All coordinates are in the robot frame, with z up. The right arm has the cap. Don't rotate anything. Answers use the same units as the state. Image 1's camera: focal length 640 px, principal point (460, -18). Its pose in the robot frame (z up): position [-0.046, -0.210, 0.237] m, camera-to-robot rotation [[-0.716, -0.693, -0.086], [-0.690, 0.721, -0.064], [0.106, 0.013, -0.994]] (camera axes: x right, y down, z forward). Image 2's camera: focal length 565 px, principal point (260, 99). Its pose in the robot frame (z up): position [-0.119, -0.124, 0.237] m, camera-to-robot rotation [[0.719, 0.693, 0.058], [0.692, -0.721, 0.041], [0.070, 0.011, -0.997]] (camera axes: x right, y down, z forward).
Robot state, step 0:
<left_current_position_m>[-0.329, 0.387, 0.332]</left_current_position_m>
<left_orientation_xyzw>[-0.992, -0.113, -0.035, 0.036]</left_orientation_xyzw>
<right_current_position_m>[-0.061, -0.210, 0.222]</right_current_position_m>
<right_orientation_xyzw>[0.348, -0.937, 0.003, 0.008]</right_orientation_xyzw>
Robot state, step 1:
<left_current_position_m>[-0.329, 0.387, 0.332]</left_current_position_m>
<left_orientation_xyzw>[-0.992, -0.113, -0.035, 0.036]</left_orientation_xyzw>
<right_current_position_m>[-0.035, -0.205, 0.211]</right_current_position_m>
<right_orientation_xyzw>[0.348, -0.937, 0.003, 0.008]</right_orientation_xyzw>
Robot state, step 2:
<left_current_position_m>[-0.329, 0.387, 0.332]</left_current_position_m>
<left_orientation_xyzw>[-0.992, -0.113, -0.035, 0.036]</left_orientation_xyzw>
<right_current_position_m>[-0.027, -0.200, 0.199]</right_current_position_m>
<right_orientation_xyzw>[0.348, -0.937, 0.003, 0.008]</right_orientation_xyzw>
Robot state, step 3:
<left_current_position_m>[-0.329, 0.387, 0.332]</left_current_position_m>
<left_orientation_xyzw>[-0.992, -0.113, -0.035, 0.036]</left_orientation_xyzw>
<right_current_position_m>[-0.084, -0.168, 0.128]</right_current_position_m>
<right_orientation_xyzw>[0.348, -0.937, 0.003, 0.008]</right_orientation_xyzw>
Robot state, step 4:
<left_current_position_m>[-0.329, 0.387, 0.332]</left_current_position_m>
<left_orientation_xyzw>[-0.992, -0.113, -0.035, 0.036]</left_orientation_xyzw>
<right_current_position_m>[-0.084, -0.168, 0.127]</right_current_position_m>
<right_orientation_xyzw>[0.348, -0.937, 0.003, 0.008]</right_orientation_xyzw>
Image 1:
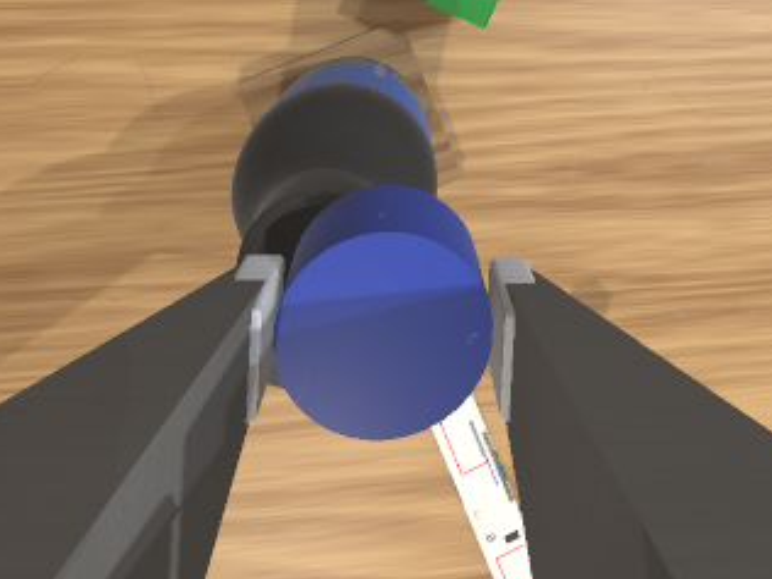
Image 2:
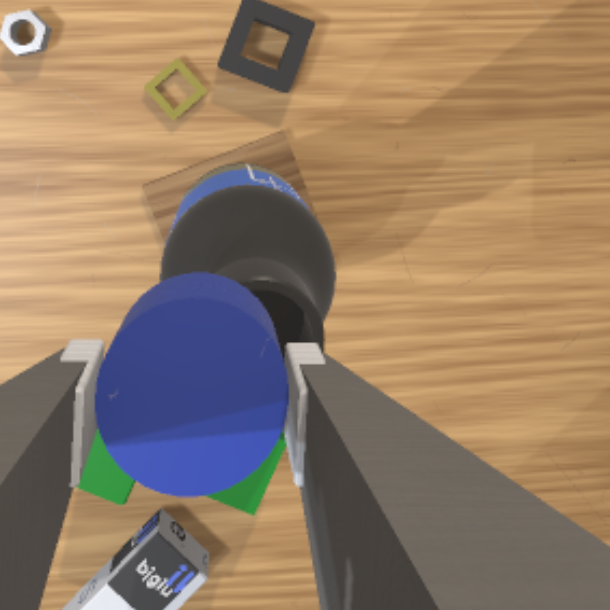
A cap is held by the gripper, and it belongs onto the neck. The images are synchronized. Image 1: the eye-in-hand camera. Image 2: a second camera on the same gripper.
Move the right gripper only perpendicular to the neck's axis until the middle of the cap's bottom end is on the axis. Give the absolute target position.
[-0.074, -0.158, 0.127]
